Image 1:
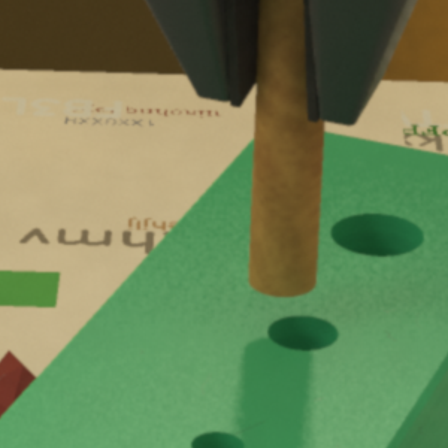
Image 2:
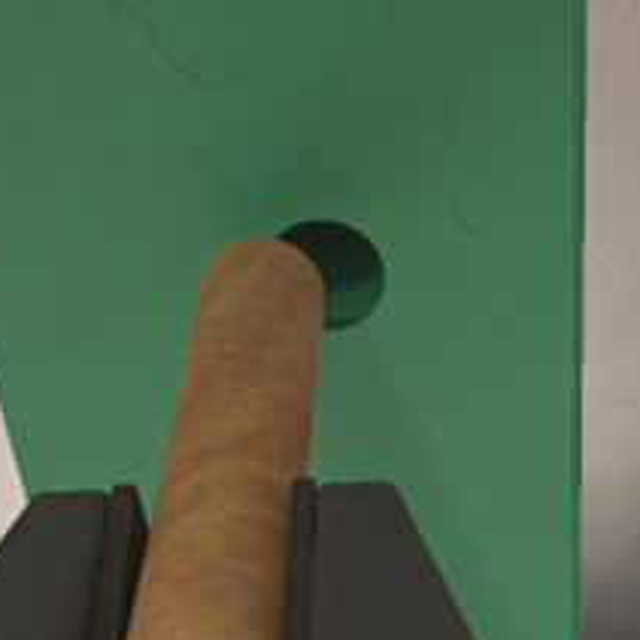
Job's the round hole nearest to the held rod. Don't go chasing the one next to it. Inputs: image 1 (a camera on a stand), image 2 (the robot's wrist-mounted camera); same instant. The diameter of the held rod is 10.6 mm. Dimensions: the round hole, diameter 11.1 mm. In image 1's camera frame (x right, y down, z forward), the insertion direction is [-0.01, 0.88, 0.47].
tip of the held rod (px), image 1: (282, 280)
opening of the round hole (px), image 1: (303, 332)
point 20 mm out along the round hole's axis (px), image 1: (308, 218)
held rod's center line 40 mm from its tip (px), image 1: (293, 44)
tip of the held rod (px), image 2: (263, 293)
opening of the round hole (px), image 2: (324, 276)
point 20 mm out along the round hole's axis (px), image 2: (311, 402)
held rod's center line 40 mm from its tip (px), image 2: (217, 597)
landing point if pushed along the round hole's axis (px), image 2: (269, 253)
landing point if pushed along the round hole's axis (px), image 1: (280, 319)
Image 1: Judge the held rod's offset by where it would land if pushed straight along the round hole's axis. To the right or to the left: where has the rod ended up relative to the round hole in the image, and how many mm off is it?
To the left, 4 mm
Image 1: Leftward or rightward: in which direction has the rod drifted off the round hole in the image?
Leftward
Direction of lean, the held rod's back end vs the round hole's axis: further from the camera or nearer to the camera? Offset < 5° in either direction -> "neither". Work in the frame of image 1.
neither
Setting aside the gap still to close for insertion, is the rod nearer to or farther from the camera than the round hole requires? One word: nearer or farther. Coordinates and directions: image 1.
farther
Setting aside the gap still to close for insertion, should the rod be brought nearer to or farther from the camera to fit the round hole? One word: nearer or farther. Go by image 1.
nearer
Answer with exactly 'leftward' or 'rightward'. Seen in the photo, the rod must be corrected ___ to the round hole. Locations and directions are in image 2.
rightward
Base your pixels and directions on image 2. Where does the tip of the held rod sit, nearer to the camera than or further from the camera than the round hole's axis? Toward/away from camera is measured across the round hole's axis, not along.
nearer
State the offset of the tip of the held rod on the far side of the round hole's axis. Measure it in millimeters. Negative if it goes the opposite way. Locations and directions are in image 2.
-1
